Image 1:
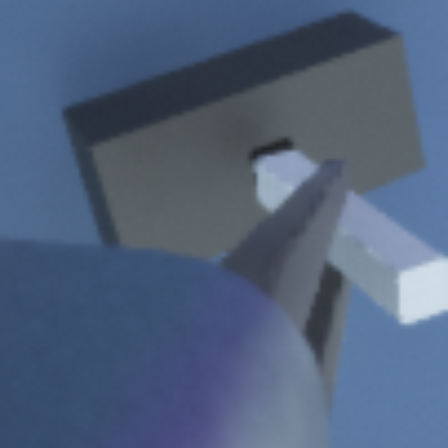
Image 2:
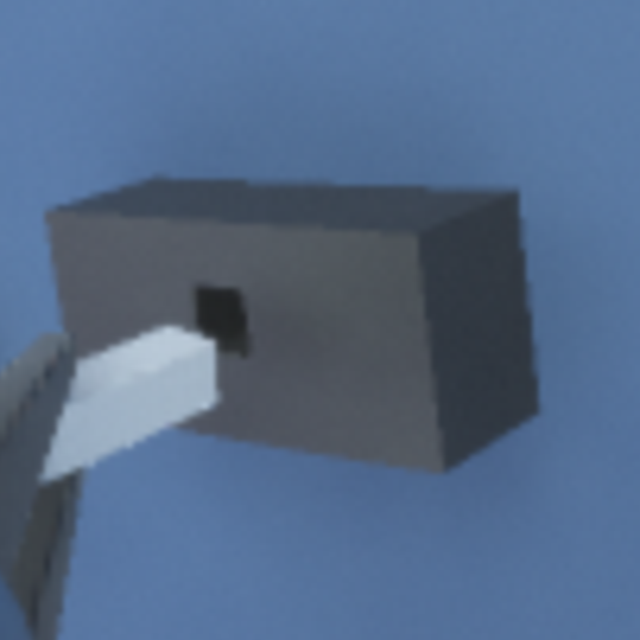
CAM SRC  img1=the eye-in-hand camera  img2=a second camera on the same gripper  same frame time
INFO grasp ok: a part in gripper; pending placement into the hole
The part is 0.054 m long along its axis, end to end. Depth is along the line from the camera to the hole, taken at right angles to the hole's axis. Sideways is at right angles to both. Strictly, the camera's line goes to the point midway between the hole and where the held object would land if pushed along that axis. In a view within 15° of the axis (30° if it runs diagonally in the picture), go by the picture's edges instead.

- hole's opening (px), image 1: [275, 165]
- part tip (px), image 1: [278, 176]
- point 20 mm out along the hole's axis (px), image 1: [319, 200]
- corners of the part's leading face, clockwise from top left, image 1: [254, 159], [298, 149], [302, 193], [258, 203]
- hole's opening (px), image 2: [220, 322]
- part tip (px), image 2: [190, 365]
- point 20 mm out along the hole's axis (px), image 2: [118, 364]
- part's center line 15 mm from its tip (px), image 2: [110, 400]
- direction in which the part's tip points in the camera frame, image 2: [0.56, -0.15, 0.82]
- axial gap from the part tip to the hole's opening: 10.2 mm
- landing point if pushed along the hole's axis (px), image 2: [240, 343]
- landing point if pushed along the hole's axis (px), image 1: [257, 159]
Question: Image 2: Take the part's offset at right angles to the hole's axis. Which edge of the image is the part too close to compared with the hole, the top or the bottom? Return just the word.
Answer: bottom
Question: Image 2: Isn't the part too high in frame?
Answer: No
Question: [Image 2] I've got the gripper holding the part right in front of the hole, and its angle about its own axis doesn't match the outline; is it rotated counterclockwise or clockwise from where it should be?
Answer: It's rotated 9° clockwise from where it should be.
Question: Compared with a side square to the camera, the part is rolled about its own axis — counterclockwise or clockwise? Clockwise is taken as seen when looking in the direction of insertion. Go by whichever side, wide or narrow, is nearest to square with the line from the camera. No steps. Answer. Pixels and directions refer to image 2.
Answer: clockwise
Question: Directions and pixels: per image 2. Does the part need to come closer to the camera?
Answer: No.
